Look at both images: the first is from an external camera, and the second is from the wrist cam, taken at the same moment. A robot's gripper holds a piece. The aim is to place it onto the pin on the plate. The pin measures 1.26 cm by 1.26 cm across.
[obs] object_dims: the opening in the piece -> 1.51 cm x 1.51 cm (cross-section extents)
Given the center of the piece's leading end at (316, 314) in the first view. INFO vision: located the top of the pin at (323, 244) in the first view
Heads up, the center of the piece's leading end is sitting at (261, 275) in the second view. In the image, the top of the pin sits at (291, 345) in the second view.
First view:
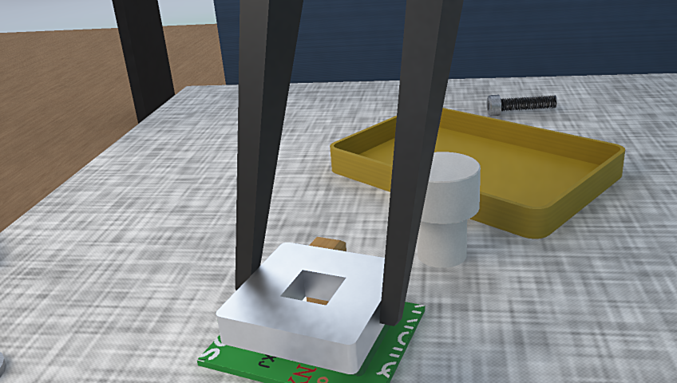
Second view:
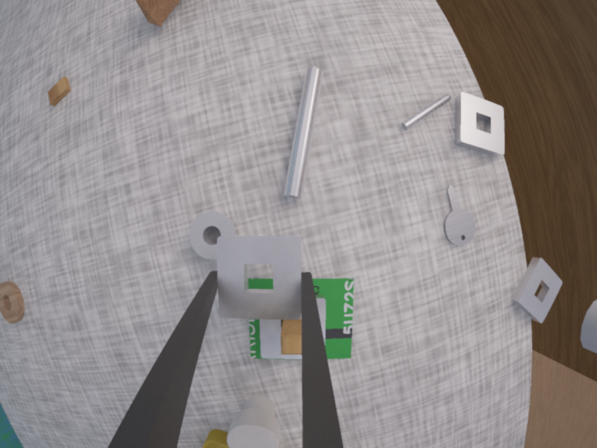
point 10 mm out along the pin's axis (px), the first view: (321, 220)
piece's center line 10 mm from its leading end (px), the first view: (313, 287)
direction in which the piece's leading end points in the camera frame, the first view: [0.07, 0.91, 0.42]
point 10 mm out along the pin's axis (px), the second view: (291, 352)
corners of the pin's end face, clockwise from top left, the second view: (283, 338), (299, 338), (299, 353), (283, 353)
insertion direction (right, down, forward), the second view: [0.00, 0.02, 1.00]
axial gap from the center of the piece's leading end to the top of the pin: 1 mm
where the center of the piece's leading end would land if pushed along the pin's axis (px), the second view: (261, 275)
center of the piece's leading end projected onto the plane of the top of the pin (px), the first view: (316, 317)
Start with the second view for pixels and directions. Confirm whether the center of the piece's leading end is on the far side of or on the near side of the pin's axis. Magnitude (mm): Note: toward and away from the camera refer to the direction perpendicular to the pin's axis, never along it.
36 mm to the near side
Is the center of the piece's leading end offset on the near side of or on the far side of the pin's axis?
near side
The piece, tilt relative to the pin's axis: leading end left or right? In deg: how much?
0°
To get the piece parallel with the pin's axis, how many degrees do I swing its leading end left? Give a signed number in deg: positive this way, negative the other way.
0
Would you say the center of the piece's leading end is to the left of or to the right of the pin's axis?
left
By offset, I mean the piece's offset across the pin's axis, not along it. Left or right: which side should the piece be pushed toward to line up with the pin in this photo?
right
